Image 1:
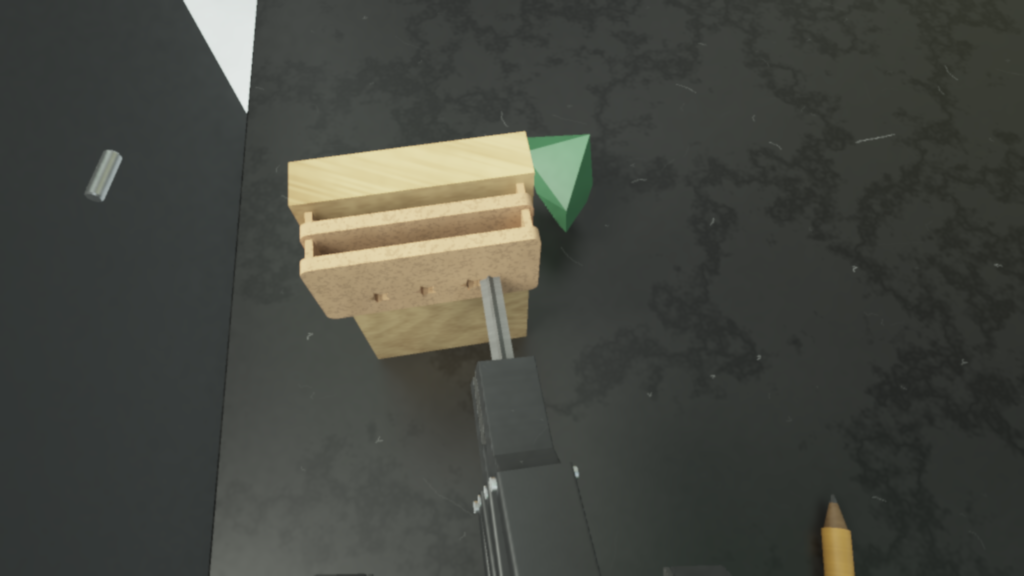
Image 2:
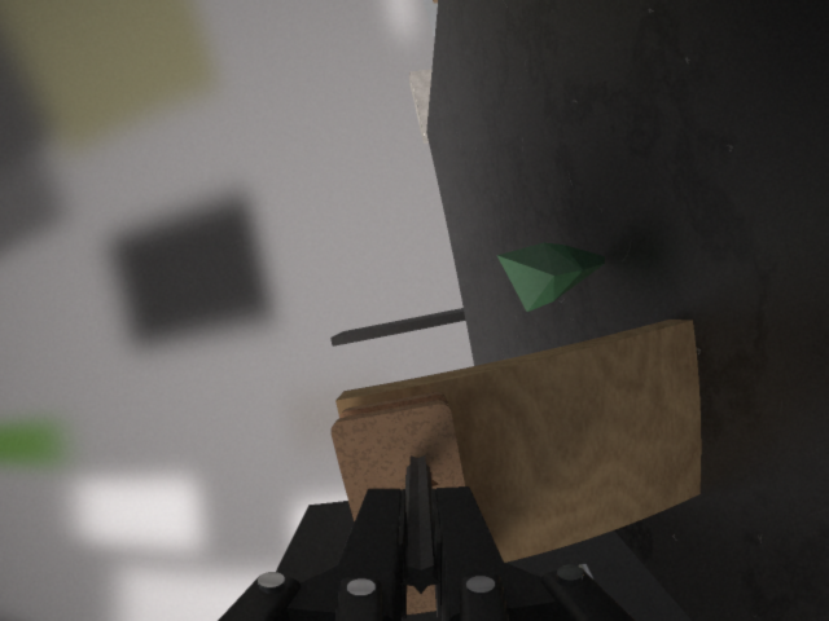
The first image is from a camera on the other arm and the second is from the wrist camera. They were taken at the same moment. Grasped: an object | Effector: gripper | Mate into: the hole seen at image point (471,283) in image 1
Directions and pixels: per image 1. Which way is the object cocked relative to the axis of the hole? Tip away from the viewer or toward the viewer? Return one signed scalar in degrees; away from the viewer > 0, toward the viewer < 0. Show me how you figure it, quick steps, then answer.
If it were straight, the object would be seen about 63° from end-on
It's seen about 63° from end-on
Its rear end leans 63 - 63 = 0°
=> 0
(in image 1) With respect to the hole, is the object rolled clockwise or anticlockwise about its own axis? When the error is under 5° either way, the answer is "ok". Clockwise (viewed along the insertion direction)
Clockwise
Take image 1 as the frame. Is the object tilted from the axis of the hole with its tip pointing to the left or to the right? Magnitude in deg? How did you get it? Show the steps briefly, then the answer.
Tip at [490, 280]
30 mm back along its center line: [500, 344]
If it were straight, that would be at [500, 344]
The difference has a component of 0.0 px to the left
At about 2.44 px/mm, that's 0.0 / 2.44 = 0.0 mm
Its rear end leans asin(0.0 / 30) = 0° that way
=> 0°
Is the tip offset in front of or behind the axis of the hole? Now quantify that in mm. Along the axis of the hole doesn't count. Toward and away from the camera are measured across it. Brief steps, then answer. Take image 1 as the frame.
Image 1: tip at [490, 280], hole at [471, 283]
Image 2: tip at [418, 464], hole at [425, 482]
Let g be the gap along the axis, d the offset away from image 1's camera, and s the offset to the right in image 1
s ≈ 8.1 mm
In image 1 it looks -0.5 mm out along the axis: 0.89 g + 0.46 d - 0.01 s = -0.5
In image 2 it looks -2.4 mm across the axis (right is positive): 0.99 d - 0.15 s = -2.4
Solving: g = 0.1 mm, d = -1.2 mm
=> In front, 1.2 mm
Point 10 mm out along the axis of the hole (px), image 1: [474, 304]
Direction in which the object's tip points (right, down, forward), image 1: [-0.16, -0.88, 0.44]
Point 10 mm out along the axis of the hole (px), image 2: [426, 494]
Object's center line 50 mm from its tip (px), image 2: [419, 534]
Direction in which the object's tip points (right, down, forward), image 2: [0.00, 0.00, 1.00]
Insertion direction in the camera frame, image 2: [0.00, 0.00, 1.00]
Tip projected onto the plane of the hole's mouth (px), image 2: [418, 464]
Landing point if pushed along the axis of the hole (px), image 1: [490, 279]
